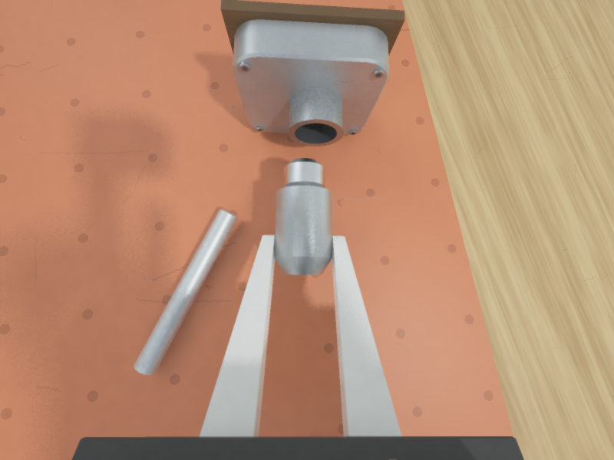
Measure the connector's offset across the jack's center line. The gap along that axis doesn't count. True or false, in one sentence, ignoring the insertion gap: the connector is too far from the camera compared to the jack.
True, it is too far from the camera.

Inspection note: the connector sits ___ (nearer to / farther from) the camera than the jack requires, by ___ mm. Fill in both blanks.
Farther from, 3.4 mm

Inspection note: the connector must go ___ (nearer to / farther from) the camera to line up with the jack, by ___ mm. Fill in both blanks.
Nearer to, 3.4 mm

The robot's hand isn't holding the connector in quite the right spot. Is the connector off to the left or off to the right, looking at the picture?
It's off to the left.

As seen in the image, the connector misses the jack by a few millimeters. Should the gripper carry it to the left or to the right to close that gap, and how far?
To the right, 4.9 mm

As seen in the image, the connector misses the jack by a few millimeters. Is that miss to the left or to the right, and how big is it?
To the left, 4.9 mm
